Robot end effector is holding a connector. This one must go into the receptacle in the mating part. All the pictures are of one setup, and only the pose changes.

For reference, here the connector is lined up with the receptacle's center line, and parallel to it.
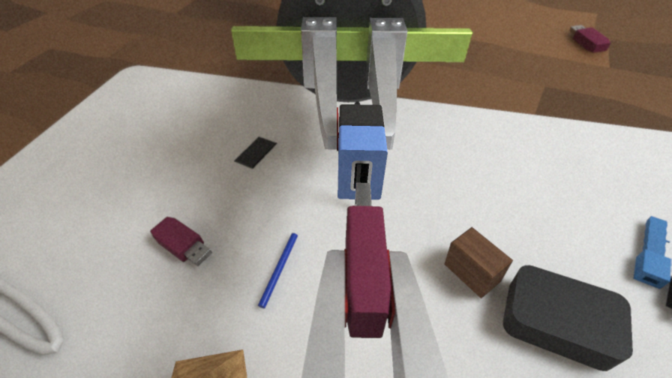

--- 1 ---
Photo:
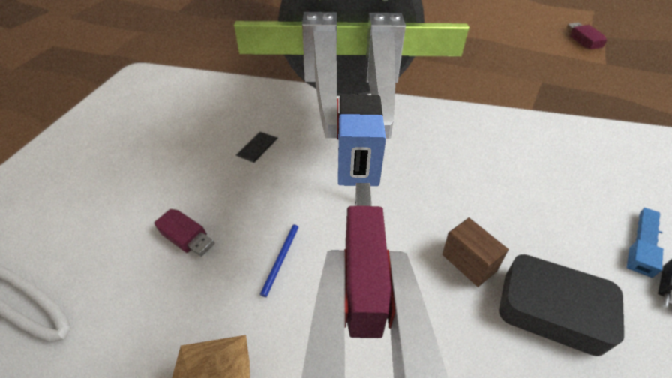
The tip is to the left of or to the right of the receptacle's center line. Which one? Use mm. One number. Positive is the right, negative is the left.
0.0
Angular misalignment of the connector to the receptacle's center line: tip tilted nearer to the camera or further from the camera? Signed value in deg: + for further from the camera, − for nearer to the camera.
0
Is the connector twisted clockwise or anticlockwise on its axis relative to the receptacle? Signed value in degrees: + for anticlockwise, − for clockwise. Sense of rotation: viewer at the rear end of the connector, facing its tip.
0
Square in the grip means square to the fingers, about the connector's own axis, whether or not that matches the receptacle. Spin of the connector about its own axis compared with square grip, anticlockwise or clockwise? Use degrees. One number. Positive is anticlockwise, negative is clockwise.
0
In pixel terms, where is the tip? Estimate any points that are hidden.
(361, 195)
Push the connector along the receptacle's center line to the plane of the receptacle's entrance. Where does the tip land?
(360, 163)

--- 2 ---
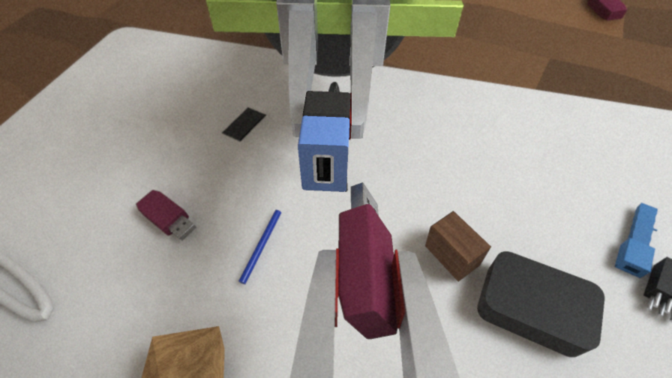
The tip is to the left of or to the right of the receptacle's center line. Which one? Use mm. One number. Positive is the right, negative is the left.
13.9
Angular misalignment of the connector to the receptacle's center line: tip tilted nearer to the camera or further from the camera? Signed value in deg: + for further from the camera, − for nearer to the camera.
6
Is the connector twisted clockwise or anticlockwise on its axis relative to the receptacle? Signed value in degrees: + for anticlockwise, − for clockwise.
29
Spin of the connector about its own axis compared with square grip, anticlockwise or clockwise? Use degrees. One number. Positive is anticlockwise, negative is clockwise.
29
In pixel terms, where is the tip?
(364, 195)
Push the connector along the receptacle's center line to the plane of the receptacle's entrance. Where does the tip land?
(364, 177)

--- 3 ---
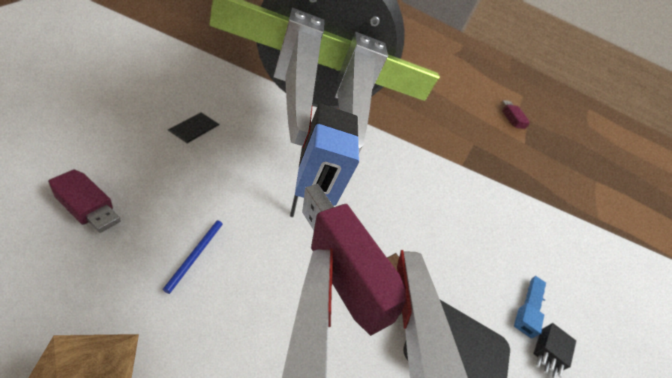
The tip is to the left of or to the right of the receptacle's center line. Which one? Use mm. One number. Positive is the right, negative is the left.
-4.7
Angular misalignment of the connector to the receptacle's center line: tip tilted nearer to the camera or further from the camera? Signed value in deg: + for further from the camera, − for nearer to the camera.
-4
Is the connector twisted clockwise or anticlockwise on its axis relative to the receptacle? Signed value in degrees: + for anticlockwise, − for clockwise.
12
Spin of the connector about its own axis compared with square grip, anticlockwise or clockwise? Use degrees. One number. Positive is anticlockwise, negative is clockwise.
-9
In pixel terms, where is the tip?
(309, 198)
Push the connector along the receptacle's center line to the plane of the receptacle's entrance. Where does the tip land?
(312, 174)

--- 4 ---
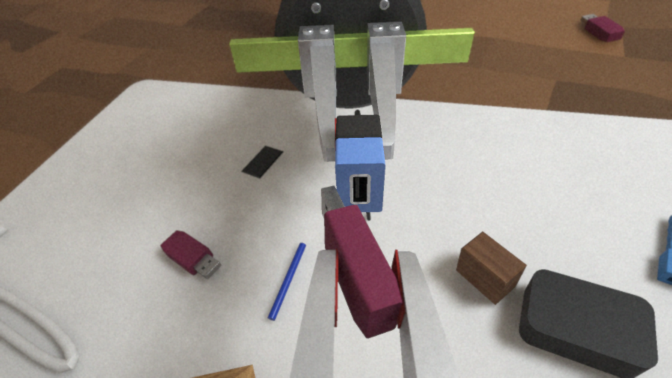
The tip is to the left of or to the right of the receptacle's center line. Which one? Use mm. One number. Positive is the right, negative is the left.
-10.7
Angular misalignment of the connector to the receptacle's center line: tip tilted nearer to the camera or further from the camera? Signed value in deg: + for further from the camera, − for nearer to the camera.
1
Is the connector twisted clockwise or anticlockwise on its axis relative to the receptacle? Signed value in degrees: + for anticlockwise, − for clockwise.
-3
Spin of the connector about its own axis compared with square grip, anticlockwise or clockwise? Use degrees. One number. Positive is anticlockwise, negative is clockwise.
0
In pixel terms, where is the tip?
(327, 199)
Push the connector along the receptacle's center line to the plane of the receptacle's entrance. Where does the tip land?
(328, 188)

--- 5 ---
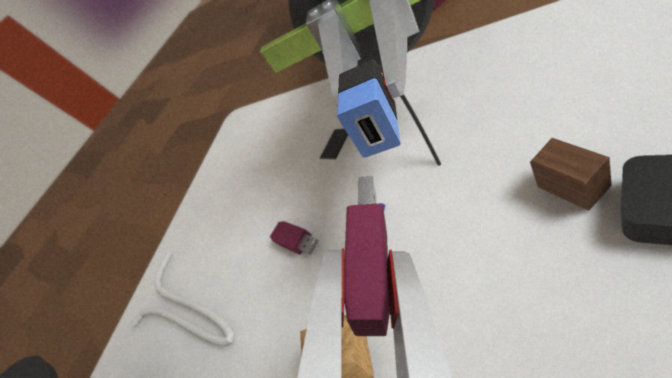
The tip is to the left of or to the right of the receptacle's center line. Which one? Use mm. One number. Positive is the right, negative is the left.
-1.6
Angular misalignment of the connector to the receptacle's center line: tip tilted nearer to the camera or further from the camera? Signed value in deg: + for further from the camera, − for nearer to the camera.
-5
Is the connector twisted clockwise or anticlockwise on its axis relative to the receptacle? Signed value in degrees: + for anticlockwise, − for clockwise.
-17
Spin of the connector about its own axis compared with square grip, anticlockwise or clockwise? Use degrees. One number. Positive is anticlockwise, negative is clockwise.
11
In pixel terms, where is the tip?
(367, 187)
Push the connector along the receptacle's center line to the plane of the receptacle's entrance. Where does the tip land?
(365, 132)

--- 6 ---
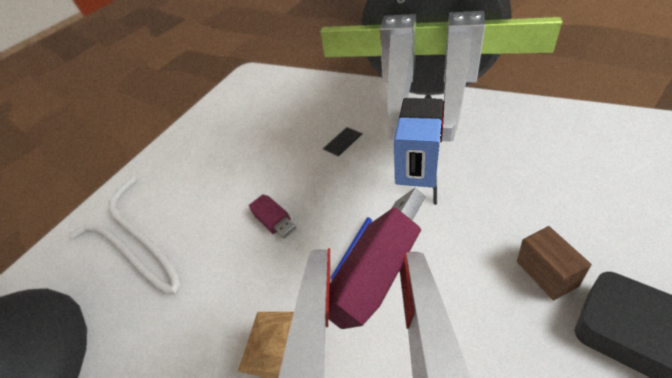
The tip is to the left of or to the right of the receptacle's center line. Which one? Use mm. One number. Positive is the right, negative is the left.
0.0
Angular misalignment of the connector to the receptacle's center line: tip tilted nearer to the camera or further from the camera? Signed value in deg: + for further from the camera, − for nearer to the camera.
-2
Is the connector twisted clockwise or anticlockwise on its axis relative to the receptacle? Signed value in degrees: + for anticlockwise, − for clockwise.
-35
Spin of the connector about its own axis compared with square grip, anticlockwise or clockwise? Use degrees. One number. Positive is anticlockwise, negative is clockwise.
-24
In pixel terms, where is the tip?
(410, 198)
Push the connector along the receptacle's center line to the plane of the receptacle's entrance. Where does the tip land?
(418, 148)

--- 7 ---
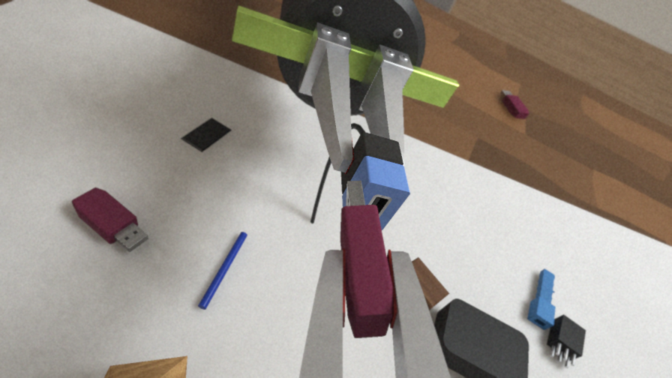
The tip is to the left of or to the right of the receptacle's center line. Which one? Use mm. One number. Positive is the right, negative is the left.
-6.8
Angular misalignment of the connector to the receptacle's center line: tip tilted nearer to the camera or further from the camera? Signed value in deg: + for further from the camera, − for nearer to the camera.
-2
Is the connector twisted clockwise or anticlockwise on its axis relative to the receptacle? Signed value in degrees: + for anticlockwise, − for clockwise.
20
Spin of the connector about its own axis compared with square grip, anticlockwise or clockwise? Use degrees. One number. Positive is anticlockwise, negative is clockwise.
0
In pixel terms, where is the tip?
(353, 192)
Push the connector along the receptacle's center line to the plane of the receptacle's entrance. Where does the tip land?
(352, 186)
